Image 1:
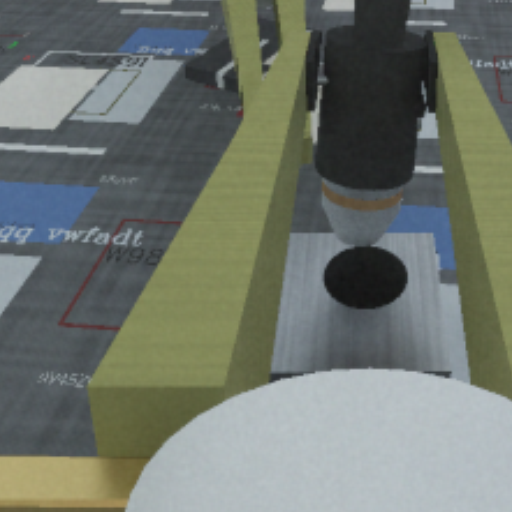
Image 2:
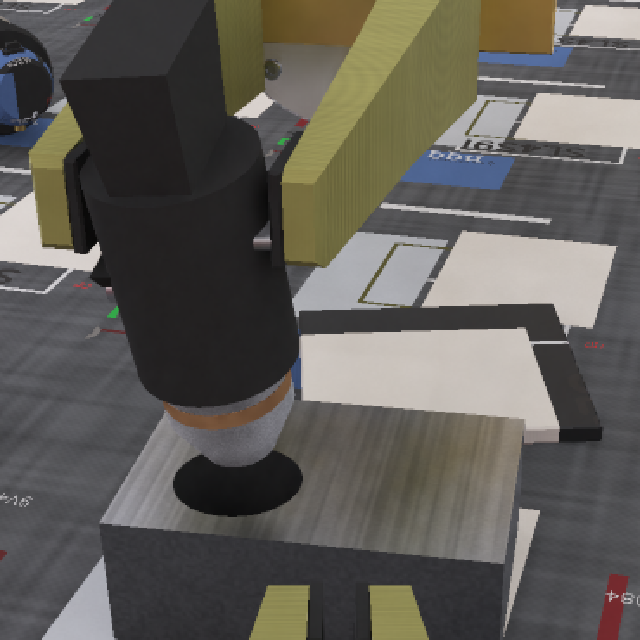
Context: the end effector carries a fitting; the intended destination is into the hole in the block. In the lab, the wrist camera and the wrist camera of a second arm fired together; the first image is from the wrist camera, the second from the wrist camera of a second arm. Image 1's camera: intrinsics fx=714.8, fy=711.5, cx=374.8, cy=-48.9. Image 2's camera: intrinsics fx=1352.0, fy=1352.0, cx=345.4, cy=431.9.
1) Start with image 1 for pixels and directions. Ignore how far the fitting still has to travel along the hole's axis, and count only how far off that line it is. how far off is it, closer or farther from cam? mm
farther, 4 mm
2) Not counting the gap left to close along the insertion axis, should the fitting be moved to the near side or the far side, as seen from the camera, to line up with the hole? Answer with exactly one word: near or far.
near
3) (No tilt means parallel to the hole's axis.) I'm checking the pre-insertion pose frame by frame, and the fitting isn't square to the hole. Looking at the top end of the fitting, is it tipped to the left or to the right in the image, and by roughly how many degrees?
To the right, about 5°
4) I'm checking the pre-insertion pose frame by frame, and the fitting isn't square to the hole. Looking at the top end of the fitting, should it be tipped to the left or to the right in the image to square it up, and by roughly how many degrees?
To the left, about 5°
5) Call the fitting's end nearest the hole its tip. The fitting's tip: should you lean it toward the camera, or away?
away
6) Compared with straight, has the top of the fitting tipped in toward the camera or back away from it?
It has tipped 11 degrees back away from the camera.
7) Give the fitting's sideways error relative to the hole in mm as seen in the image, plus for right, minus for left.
-2 mm
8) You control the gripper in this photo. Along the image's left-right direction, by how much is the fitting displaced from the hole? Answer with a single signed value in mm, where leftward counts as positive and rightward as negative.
+2 mm
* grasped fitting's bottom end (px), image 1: (358, 234)
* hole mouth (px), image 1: (365, 275)
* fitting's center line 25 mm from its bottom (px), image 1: (365, 153)
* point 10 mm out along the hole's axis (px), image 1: (365, 248)
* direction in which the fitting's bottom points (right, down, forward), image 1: [-0.09, 0.99, 0.13]
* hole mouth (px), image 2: (237, 480)
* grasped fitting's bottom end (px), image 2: (240, 442)
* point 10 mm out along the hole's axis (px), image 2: (235, 435)
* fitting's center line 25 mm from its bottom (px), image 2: (213, 334)
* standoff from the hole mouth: 11 mm
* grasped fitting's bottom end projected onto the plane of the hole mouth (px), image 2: (243, 493)
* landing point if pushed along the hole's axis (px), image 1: (358, 265)
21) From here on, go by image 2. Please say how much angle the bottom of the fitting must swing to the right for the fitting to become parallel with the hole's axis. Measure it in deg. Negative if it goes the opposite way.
-8
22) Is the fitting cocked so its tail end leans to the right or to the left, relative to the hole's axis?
left
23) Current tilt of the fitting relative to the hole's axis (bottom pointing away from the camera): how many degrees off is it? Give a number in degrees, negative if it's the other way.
9
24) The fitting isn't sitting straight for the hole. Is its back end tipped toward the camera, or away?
Toward
